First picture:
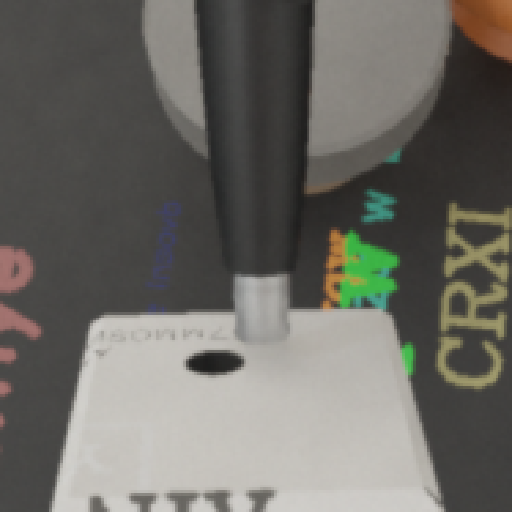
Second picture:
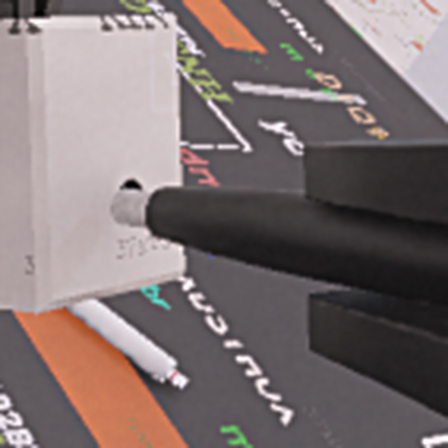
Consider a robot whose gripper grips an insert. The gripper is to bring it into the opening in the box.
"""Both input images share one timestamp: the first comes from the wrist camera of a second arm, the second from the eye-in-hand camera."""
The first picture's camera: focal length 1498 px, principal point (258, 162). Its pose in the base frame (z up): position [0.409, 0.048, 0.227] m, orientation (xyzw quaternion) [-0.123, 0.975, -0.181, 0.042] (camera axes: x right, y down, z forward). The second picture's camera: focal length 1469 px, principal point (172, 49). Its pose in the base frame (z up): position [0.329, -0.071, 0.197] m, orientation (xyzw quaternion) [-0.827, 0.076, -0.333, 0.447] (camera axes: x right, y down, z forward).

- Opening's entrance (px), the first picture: (214, 362)
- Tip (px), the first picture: (262, 336)
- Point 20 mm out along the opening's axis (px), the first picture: (205, 79)
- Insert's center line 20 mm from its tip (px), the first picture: (255, 47)
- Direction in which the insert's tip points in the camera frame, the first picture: [0.02, 0.97, 0.24]
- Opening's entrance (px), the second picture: (131, 198)
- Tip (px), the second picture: (122, 206)
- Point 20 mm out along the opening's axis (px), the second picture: (291, 209)
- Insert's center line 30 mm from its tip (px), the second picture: (380, 245)
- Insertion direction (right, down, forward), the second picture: [-0.77, 0.02, 0.63]
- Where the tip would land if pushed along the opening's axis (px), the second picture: (109, 205)
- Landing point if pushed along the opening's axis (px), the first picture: (263, 359)
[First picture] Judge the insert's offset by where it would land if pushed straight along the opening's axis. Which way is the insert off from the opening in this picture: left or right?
right
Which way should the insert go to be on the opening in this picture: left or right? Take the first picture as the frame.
left
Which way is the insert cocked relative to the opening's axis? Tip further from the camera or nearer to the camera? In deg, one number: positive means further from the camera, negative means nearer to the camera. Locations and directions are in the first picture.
-4
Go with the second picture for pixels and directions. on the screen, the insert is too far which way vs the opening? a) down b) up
a
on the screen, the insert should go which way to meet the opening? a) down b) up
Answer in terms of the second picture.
b
